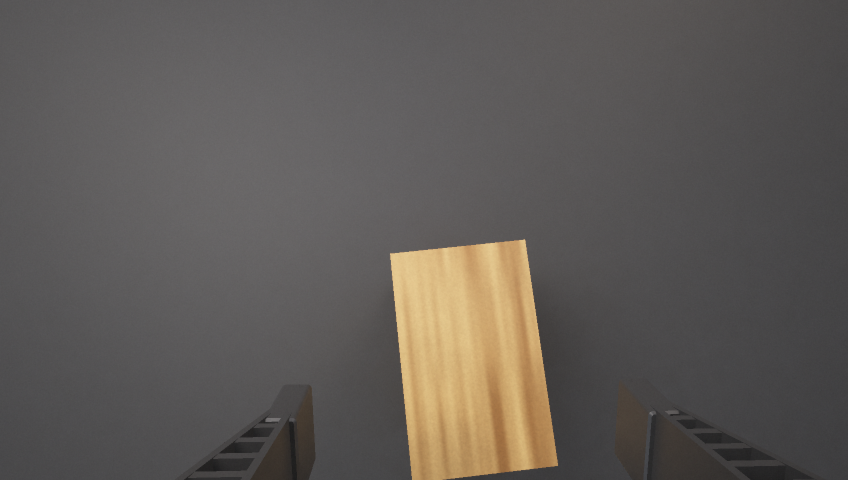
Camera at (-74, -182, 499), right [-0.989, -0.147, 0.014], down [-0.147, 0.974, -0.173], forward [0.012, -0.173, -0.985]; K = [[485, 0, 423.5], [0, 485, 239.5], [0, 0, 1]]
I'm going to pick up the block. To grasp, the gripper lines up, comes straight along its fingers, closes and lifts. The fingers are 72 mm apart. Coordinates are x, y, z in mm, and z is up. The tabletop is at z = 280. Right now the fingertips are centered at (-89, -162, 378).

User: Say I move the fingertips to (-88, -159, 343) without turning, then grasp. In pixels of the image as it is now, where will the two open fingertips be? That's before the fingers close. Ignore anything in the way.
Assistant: (332, 407) and (566, 403)

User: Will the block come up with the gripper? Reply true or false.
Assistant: true

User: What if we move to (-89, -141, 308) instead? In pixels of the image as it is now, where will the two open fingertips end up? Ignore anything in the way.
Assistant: (343, 442) and (536, 438)

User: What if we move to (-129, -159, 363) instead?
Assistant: (473, 444) and (741, 439)
